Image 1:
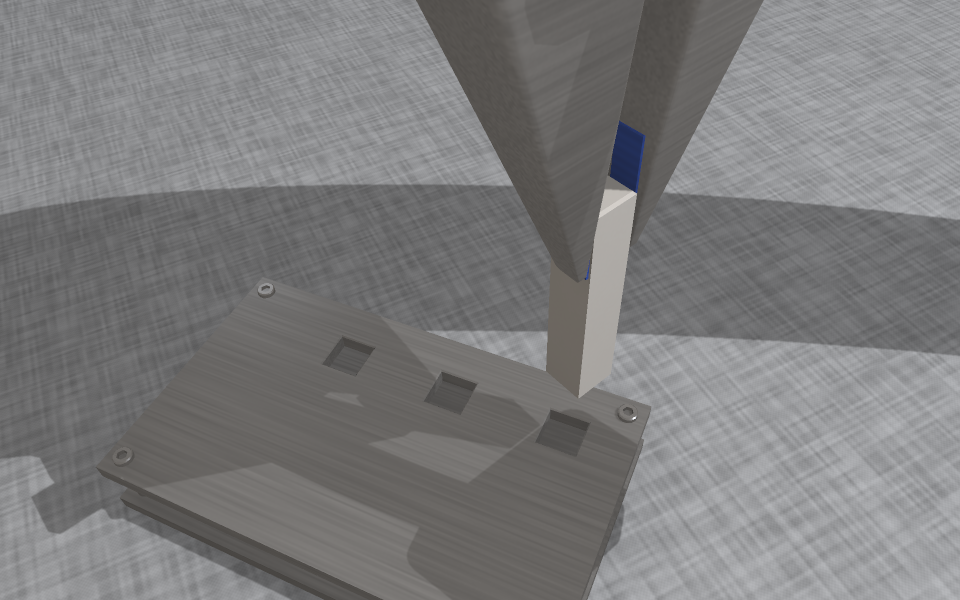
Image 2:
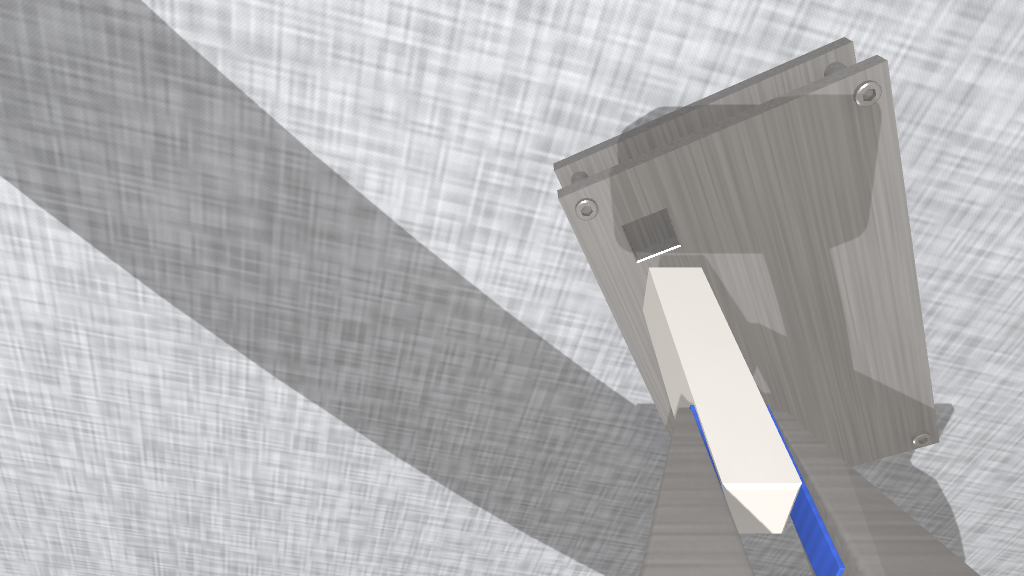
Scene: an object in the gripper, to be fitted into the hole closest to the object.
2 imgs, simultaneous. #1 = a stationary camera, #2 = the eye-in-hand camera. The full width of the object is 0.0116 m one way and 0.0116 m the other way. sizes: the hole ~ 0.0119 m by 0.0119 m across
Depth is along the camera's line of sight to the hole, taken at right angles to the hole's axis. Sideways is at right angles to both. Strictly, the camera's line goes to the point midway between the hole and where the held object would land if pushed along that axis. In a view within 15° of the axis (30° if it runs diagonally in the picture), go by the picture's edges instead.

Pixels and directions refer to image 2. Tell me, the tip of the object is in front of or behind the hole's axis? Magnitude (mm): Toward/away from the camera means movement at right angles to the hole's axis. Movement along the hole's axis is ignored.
In front, 2.9 mm

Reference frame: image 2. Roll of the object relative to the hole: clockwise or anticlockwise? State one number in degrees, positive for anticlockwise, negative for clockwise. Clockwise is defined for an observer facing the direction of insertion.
-25

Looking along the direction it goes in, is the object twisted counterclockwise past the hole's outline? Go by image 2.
No.

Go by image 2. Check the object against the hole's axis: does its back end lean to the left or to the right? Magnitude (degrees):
0°

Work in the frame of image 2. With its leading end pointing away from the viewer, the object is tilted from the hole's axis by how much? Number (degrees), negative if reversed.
0

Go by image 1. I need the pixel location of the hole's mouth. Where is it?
(562, 431)

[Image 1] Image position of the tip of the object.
(578, 374)

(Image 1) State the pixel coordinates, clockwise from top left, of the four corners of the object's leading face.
(549, 372), (578, 351), (606, 375), (578, 397)

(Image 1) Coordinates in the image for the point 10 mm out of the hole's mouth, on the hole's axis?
(564, 411)

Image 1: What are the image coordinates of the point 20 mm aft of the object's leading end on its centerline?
(582, 323)

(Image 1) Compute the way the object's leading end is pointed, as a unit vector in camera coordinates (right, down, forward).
[0.04, 0.67, 0.74]

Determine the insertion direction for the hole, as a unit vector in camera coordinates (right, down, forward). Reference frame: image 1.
[0.04, 0.67, 0.74]

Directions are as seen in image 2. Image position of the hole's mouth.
(651, 236)

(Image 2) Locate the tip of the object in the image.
(670, 287)

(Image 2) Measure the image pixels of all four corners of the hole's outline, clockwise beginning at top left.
(622, 226), (666, 209), (679, 245), (637, 261)

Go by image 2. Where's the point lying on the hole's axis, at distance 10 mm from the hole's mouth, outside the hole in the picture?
(658, 255)

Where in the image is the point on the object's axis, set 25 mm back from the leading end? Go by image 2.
(697, 358)

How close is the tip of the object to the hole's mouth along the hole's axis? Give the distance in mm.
28.7 mm

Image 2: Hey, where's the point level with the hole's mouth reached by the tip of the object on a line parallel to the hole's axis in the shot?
(648, 227)

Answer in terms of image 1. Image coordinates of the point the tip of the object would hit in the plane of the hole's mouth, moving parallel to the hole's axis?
(572, 435)
